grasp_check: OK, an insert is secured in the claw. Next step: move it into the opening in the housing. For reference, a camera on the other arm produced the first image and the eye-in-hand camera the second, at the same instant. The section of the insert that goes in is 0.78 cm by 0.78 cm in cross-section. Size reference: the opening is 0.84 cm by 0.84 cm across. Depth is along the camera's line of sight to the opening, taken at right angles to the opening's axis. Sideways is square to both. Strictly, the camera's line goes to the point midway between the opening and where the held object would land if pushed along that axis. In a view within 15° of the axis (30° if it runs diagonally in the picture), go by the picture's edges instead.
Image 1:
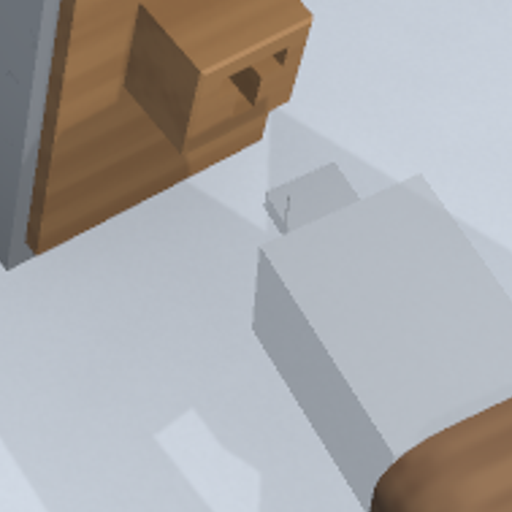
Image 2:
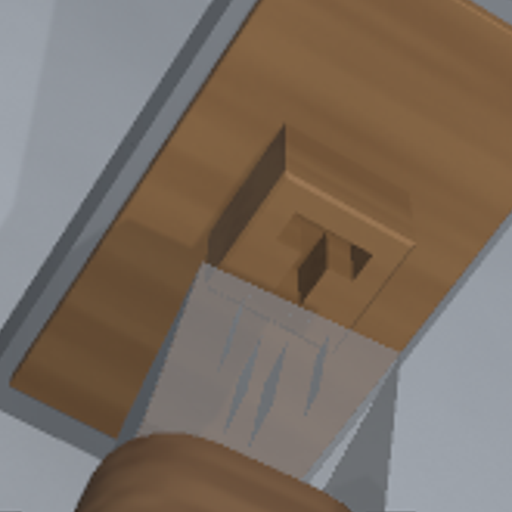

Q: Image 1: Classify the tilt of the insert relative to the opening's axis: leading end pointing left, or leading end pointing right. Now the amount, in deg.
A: right, 7 deg

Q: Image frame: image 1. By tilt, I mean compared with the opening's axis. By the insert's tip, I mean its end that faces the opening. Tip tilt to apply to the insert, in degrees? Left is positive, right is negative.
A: +7°

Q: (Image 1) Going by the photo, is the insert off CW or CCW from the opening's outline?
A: It's off 8° CCW.

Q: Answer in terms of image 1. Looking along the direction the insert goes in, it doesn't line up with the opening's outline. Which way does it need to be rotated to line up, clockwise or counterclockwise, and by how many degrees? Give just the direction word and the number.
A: clockwise 8

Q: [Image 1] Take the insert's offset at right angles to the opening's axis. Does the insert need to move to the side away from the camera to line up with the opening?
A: No

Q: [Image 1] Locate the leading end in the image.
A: [296, 196]

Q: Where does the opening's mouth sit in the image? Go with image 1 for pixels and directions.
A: [249, 88]

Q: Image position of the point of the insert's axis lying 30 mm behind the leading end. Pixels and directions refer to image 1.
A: [465, 450]

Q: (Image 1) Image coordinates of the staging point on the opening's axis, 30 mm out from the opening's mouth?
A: [444, 308]

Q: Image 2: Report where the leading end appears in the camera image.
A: [270, 346]

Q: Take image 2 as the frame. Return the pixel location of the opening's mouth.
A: [309, 267]

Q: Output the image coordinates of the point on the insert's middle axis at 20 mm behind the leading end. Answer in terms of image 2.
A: [236, 479]

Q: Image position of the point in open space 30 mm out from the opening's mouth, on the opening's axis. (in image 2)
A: [315, 469]

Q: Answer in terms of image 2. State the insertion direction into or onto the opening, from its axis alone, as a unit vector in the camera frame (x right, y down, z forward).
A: [0.00, -0.44, 0.90]

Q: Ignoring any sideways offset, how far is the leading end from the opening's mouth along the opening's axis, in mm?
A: 11.7 mm

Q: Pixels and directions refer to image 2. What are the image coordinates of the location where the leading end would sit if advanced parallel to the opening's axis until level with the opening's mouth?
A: [271, 277]

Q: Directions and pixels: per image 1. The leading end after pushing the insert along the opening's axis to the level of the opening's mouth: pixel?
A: [225, 114]

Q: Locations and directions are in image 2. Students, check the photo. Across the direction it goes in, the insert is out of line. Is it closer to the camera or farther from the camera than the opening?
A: Farther

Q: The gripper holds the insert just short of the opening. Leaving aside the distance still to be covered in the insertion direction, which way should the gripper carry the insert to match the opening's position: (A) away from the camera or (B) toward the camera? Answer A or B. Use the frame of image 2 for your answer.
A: B
